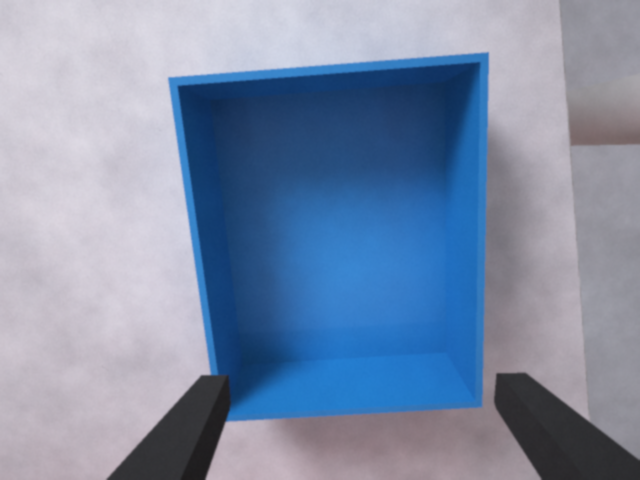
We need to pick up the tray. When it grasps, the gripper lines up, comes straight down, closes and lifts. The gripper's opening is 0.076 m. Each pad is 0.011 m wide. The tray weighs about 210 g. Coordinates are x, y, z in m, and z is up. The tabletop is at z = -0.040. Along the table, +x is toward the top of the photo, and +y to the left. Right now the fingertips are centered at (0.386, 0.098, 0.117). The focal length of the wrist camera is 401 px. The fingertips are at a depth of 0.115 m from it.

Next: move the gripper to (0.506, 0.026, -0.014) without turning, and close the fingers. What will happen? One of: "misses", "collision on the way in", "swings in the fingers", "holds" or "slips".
misses

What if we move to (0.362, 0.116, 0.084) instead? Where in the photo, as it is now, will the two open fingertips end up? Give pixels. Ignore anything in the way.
(206, 395) and (406, 393)

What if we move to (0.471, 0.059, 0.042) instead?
(352, 107) and (532, 104)
